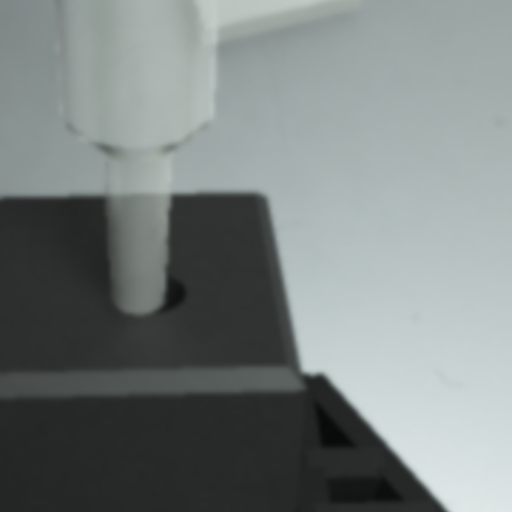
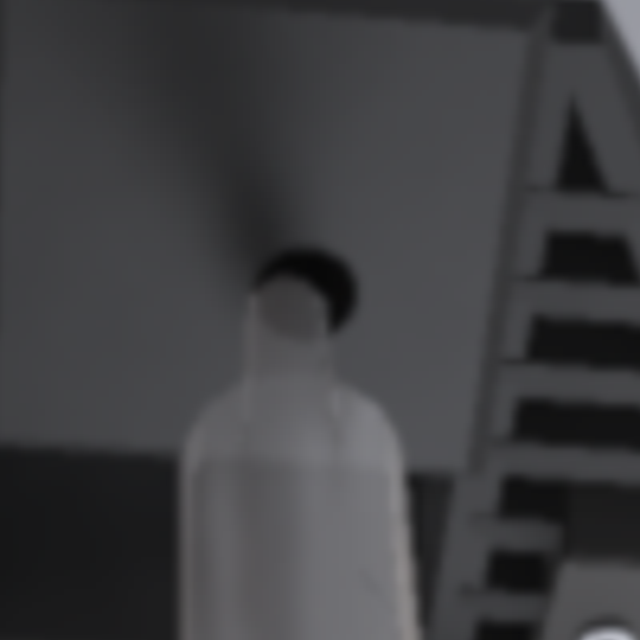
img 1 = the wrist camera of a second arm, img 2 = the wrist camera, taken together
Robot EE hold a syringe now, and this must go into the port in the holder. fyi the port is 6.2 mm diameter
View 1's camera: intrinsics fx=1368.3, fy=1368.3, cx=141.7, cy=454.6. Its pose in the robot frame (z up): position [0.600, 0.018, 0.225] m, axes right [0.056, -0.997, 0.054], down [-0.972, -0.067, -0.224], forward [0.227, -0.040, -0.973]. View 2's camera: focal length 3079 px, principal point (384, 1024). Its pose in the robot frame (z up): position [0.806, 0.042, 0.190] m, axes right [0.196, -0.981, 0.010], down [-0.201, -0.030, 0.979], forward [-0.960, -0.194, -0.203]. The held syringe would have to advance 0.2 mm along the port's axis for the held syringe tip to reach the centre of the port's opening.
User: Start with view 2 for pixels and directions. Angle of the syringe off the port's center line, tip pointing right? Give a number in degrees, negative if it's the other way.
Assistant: 0
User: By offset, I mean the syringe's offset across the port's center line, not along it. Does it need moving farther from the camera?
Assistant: No.
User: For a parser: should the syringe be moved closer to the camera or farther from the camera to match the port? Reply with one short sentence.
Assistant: It should be moved closer to the camera.
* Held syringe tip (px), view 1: (138, 299)
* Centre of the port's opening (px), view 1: (150, 293)
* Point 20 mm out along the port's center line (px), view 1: (150, 79)
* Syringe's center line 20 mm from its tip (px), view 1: (136, 83)
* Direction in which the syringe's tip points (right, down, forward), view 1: [0.00, 0.76, 0.65]
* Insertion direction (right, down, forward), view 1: [0.01, 0.76, 0.65]
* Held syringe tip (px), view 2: (285, 312)
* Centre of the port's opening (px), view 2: (306, 294)
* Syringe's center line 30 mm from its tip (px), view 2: (297, 597)
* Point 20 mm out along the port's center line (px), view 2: (315, 477)
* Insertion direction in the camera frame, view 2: [-0.04, -0.67, 0.74]
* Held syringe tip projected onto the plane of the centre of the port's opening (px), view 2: (285, 310)
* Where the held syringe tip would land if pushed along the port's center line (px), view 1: (138, 300)
